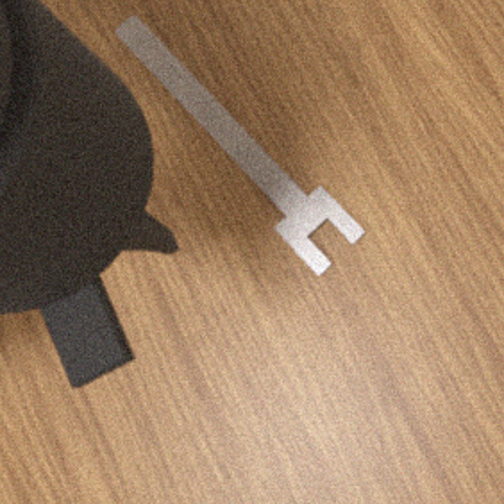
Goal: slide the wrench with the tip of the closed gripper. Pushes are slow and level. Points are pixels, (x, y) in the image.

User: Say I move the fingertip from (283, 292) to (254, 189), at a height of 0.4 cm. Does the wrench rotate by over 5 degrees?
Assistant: No
